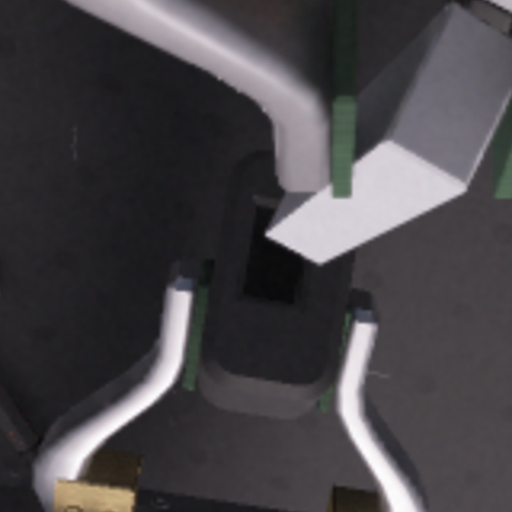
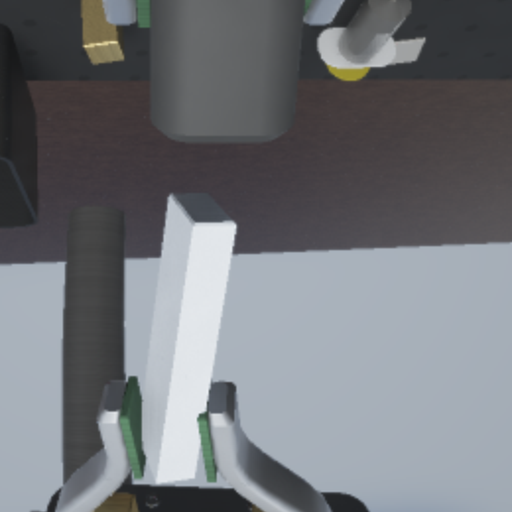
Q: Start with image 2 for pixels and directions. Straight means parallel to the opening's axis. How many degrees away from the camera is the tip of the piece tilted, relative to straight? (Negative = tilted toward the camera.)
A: 7°
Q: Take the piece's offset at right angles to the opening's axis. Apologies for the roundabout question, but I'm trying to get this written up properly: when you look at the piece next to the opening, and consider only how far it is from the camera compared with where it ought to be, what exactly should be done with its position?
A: Move it closer to the camera
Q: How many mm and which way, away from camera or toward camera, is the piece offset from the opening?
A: 1.3 mm away from the camera.
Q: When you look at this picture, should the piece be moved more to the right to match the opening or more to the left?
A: right
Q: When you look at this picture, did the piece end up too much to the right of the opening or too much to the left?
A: left
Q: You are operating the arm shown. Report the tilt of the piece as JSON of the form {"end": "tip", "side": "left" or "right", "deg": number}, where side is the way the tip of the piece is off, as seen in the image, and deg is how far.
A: {"end": "tip", "side": "right", "deg": 6}
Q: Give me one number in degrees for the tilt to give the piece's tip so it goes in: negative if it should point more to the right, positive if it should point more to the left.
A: +6°
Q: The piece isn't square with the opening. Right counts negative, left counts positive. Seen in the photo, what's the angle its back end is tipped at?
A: 6°
